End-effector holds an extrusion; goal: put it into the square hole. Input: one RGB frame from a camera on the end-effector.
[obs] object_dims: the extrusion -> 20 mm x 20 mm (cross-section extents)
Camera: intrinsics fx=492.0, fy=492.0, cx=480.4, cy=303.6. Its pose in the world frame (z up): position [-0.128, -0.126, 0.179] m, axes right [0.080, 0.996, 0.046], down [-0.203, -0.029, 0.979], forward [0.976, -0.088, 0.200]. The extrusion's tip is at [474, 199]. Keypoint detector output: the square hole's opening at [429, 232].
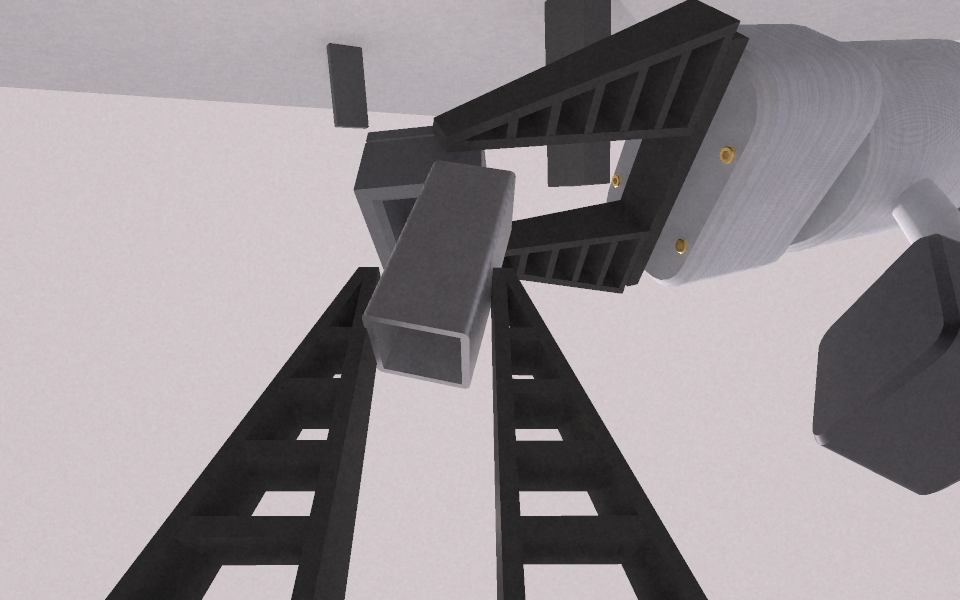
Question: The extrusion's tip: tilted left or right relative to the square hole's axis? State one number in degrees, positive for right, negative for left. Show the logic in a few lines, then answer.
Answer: Tip at [474, 199]
30 mm back along its center line: [442, 288]
If it were straight, that would be at [473, 289]
The difference has a component of 31.1 px left
At about 4.72 px/mm, that's 31.1 / 4.72 = 6.6 mm
Its rear end leans asin(6.6 / 30) = 13° that way, so its tip points right
=> 13
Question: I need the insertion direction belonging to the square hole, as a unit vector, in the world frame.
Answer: [0.78, -0.04, -0.63]
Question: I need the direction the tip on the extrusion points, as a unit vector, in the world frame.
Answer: [0.76, 0.19, -0.62]
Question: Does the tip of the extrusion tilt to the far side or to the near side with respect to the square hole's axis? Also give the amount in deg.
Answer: 2 deg to the near side
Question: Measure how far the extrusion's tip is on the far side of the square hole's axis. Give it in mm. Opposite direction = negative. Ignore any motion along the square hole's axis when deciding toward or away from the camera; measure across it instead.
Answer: -14.5
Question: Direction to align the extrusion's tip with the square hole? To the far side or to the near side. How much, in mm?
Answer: 14.5 mm to the far side
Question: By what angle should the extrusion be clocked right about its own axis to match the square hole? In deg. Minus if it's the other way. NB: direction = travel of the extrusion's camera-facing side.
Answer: -7
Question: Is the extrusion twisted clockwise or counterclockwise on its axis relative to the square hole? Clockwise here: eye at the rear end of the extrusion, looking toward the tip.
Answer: Clockwise
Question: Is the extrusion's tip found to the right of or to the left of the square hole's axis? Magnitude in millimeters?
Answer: 11.3 mm right
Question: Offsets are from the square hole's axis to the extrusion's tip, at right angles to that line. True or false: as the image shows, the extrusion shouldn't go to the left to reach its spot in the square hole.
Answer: False
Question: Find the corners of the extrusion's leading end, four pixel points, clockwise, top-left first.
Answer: [432, 159], [516, 171], [510, 234], [437, 222]
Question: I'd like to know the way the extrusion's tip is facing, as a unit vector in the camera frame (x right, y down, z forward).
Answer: [0.22, -0.77, 0.61]
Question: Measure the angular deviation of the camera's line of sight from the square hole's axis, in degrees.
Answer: 42
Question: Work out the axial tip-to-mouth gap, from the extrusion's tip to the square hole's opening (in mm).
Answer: 2.6
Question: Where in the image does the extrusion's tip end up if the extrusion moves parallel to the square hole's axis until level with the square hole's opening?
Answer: [474, 192]
